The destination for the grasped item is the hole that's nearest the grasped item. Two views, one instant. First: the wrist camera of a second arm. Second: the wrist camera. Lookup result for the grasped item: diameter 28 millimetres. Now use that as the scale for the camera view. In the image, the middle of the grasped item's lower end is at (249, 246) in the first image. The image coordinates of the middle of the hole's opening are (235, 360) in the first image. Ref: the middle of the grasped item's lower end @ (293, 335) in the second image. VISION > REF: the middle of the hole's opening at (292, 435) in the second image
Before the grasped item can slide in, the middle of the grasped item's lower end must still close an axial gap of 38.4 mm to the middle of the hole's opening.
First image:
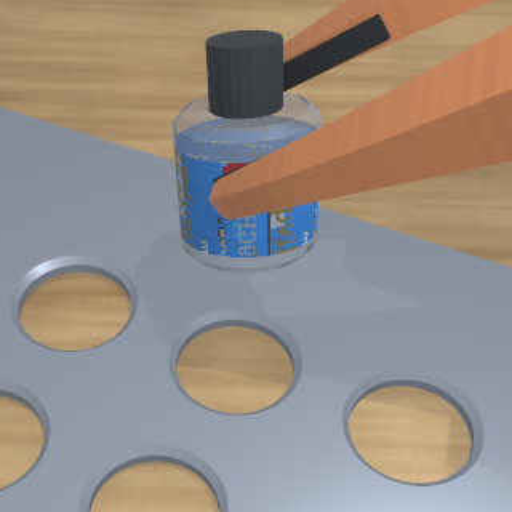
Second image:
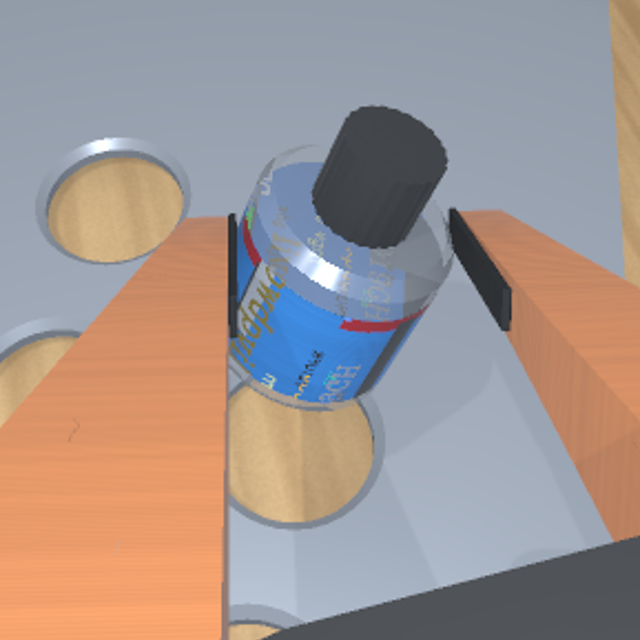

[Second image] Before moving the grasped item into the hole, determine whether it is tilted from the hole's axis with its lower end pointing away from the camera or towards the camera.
Towards
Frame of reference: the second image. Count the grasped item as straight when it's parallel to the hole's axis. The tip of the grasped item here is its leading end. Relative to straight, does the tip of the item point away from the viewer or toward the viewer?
toward
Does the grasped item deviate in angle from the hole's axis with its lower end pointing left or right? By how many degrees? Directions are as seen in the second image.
18.3° left
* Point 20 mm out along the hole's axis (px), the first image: (239, 305)
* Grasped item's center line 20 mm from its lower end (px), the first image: (246, 150)
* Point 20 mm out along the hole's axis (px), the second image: (292, 384)
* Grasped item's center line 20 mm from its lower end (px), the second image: (340, 248)
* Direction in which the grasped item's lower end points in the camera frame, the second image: [-0.29, 0.73, 0.62]
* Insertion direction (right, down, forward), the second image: [0.03, 0.65, 0.76]
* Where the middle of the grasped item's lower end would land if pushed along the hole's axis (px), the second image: (292, 442)
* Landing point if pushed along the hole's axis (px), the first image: (240, 361)
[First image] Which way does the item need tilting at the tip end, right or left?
Left
